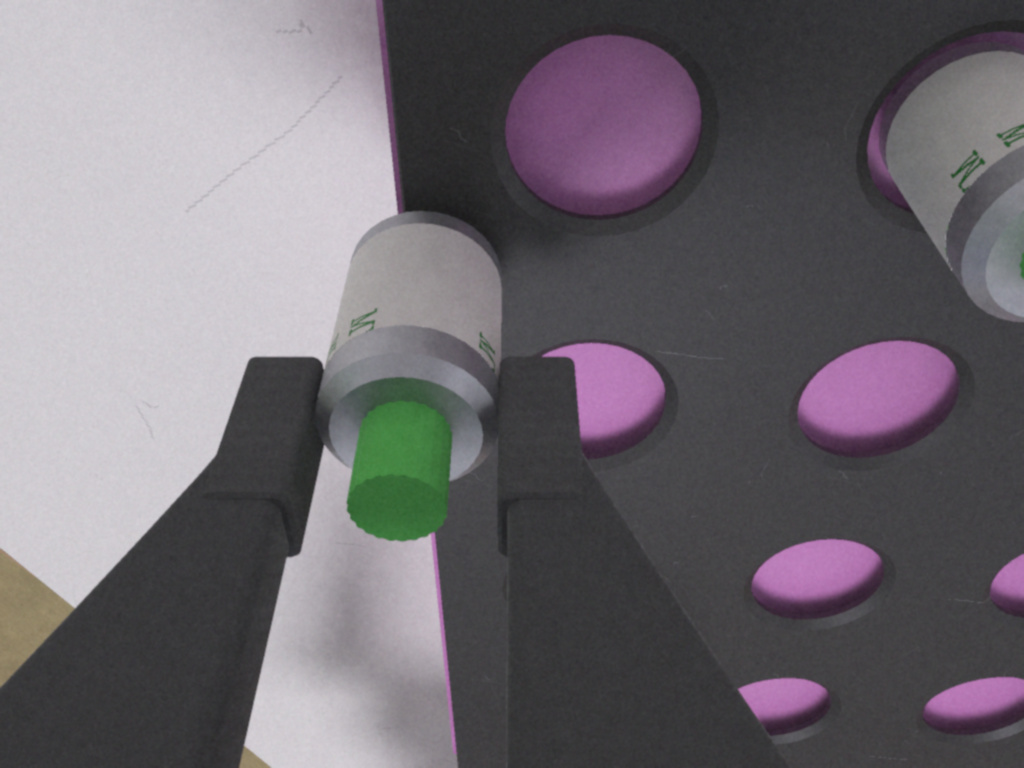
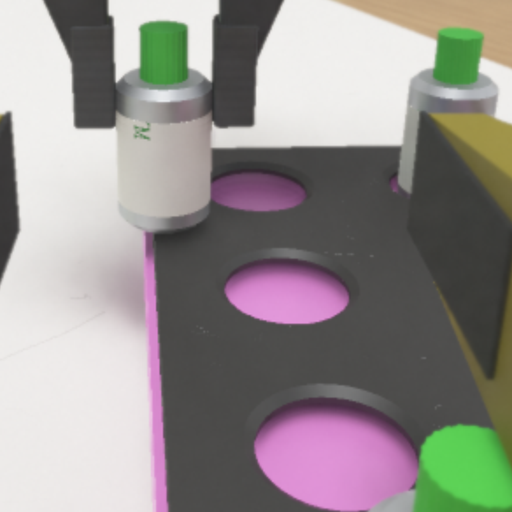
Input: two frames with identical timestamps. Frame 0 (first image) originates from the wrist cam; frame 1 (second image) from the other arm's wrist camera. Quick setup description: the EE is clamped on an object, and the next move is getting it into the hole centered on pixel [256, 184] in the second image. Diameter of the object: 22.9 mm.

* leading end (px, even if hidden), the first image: [426, 270]
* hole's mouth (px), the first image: [604, 138]
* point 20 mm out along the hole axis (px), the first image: [616, 212]
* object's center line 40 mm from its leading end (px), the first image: [403, 457]
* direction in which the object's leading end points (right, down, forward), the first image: [0.00, -0.65, 0.76]
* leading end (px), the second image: [164, 215]
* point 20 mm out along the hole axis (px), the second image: [259, 116]
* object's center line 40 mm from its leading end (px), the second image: [163, 61]
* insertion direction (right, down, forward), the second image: [0.00, 0.91, 0.41]
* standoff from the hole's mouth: 2 mm
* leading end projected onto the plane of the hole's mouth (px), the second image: [164, 221]
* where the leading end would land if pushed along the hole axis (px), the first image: [427, 264]

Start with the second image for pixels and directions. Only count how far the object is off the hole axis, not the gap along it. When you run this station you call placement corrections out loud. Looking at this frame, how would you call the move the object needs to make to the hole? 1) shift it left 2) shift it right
2

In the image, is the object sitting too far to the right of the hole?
No

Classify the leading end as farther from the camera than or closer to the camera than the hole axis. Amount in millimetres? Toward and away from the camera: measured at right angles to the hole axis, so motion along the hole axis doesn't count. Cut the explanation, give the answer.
closer, 23 mm

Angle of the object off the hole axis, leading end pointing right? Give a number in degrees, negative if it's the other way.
0
